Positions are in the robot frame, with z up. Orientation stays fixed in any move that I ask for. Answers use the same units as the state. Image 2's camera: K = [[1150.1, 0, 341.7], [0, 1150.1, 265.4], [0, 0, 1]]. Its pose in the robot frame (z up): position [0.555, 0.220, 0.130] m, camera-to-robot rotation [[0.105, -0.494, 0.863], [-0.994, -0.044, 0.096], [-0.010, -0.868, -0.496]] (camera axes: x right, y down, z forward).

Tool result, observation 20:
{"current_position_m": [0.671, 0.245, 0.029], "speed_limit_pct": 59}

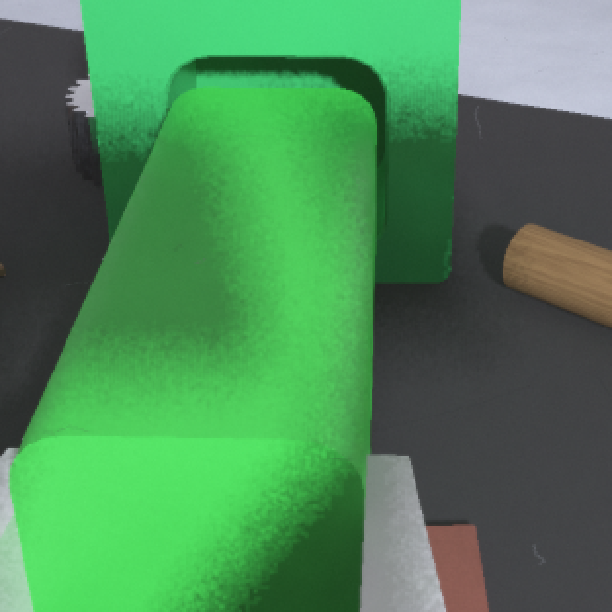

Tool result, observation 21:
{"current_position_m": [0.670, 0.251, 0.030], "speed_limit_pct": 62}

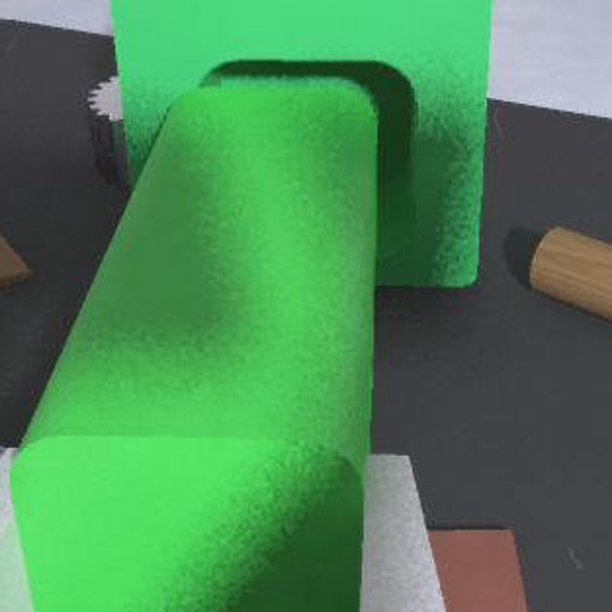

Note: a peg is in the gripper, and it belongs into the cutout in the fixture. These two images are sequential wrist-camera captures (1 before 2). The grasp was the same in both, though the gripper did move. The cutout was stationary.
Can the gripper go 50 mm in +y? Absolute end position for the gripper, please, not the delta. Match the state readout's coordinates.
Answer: [0.670, 0.301, 0.030]
